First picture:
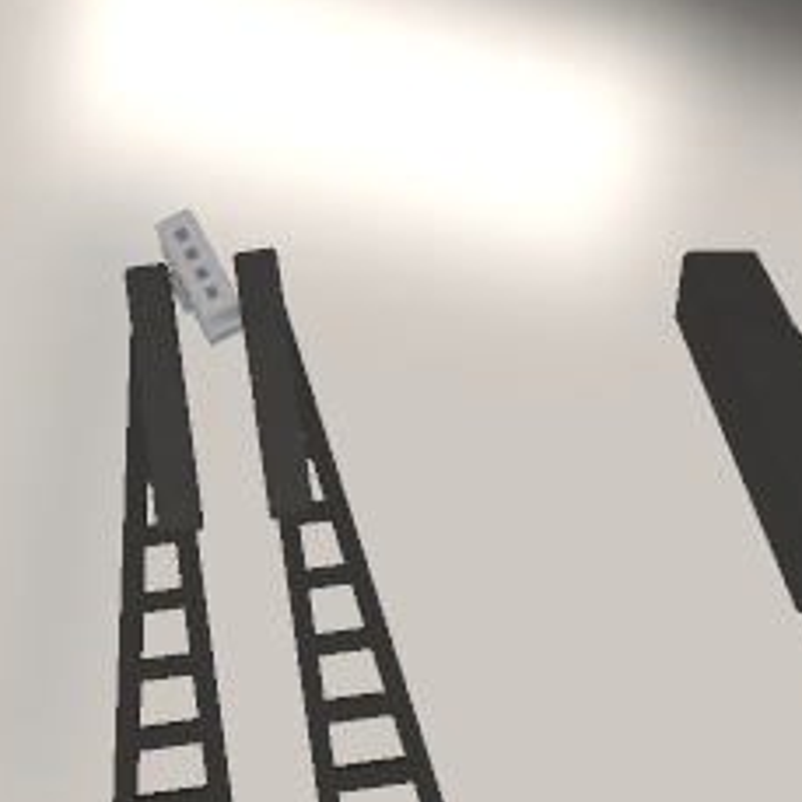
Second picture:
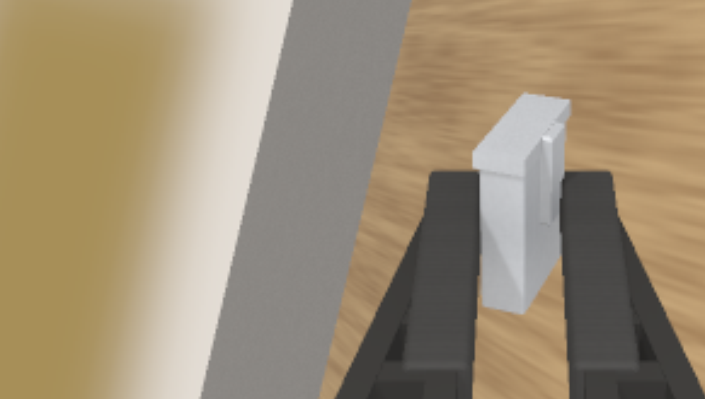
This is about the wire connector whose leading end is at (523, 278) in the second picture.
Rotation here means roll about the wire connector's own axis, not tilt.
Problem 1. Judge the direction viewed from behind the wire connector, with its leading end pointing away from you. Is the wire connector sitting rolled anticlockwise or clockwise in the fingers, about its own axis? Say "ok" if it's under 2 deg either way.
clockwise
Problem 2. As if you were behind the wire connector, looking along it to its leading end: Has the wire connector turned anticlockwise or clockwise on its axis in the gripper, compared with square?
clockwise
